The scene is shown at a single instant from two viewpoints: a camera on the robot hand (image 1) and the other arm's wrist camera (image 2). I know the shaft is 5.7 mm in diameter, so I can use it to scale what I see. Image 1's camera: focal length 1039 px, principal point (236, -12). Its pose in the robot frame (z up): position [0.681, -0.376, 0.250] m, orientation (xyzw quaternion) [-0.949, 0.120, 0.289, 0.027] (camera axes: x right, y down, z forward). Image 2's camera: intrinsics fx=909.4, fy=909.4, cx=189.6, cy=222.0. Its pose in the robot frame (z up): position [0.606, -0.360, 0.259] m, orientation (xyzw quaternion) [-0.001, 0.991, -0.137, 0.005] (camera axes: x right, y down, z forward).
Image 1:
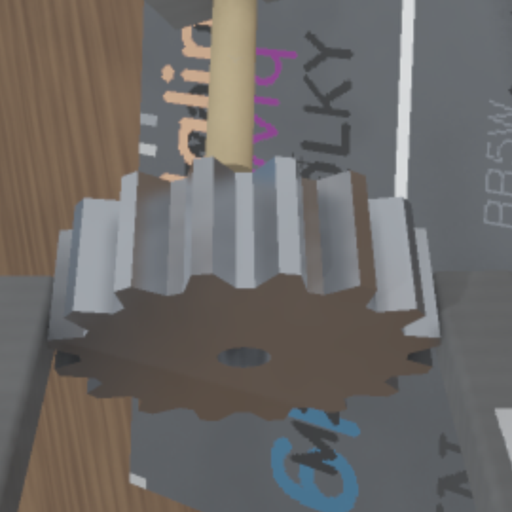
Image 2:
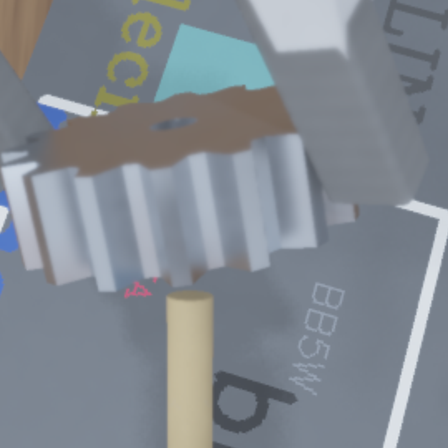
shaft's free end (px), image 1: (228, 170)
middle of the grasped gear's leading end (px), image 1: (242, 250)
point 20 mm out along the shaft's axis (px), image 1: (221, 344)
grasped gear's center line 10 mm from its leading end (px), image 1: (243, 332)
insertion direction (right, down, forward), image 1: [0.04, -0.89, 0.45]
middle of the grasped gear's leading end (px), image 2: (191, 221)
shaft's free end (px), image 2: (190, 295)
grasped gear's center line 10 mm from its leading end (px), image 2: (177, 145)
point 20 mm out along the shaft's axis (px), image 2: (190, 135)
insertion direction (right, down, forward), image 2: [0.00, 0.99, 0.15]
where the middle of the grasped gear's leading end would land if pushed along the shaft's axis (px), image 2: (191, 289)
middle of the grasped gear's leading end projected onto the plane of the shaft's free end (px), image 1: (244, 178)
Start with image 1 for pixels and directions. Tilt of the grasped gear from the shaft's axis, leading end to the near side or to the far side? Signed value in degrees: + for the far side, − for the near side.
13
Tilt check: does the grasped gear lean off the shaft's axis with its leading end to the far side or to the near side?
far side
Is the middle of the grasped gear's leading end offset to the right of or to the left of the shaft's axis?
right
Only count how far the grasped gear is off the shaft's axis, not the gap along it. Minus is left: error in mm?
2.0 mm
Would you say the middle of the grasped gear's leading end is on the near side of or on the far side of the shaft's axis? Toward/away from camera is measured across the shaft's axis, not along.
far side
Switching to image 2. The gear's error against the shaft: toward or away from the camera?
Away
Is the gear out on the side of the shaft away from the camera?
Yes
